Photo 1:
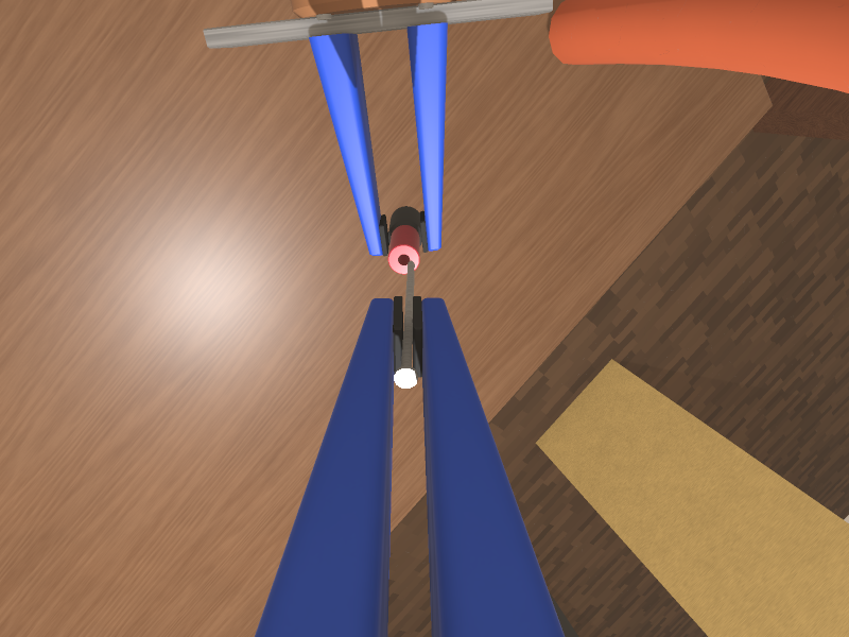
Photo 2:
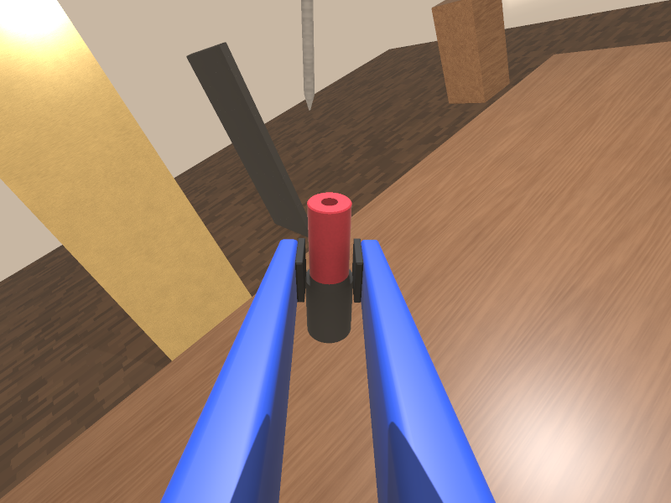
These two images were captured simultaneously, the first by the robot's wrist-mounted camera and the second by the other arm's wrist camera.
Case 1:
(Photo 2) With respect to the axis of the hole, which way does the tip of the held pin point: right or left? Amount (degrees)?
0°
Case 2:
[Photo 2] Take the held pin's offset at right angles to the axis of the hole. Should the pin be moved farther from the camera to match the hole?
Yes
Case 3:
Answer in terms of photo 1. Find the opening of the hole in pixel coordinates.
(403,259)
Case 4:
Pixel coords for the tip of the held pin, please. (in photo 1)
(411,260)
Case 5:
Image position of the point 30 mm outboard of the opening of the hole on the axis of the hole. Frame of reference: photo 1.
(401,291)
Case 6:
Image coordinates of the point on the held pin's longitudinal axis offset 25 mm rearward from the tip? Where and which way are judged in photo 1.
(410,290)
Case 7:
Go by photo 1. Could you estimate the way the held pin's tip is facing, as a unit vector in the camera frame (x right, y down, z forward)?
[-0.01, -0.46, 0.89]
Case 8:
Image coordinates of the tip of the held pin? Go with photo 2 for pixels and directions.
(309,110)
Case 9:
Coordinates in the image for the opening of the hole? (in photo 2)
(329,201)
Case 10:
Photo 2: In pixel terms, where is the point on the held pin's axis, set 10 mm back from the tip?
(308,61)
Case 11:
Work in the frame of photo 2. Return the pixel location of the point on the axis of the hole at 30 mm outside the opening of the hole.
(329,93)
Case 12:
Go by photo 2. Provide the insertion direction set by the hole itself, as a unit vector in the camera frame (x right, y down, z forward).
[-0.01, 0.82, 0.57]
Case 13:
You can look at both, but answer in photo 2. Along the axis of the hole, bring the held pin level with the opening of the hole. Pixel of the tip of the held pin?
(312,220)
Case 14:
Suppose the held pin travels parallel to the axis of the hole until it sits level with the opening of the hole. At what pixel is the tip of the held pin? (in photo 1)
(412,233)
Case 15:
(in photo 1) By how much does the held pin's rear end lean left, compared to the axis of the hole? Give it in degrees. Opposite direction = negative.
0
